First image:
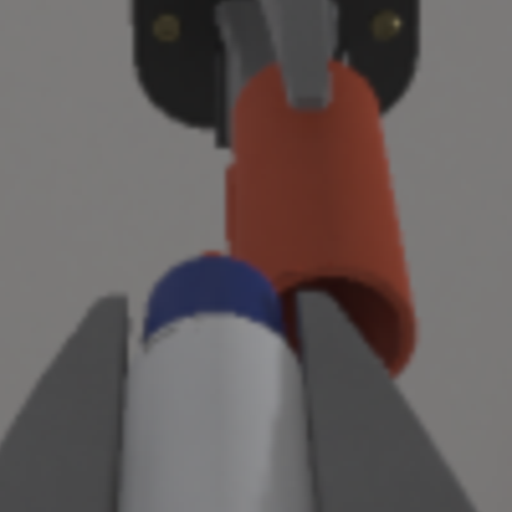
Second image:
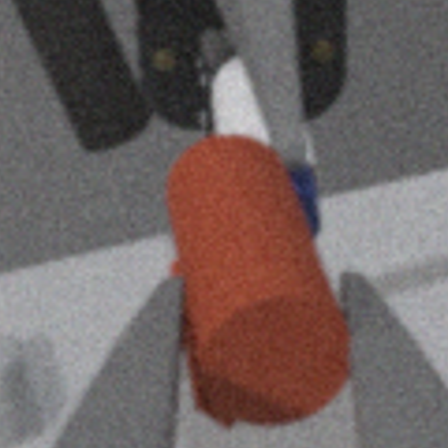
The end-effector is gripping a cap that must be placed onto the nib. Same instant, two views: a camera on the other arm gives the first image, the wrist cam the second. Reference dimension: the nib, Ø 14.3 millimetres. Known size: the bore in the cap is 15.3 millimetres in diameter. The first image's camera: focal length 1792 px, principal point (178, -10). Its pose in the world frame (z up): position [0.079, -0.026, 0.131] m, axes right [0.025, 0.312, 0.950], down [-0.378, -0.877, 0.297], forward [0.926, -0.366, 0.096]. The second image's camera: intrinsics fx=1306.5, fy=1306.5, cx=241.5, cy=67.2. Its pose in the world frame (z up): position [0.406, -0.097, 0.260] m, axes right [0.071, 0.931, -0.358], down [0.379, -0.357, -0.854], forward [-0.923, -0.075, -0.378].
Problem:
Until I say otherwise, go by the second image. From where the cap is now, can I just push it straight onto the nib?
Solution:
Not yet. Tilt the cap's tail end 4° to the left, pivoting on its leading end. Shift the cap 7 mm to the right and 13 mm further from the camera. Then push it straight on.
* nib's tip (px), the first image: (212, 269)
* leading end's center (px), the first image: (328, 337)
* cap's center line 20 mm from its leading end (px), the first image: (316, 227)
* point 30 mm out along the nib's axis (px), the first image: (210, 133)
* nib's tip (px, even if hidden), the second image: (286, 251)
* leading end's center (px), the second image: (227, 188)
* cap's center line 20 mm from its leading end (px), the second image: (247, 259)
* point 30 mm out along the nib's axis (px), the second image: (311, 371)
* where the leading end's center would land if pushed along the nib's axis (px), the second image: (226, 186)
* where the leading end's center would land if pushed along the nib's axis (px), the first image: (328, 341)

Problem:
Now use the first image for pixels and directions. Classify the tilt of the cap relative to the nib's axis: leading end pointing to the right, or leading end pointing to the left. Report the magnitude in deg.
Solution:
0°
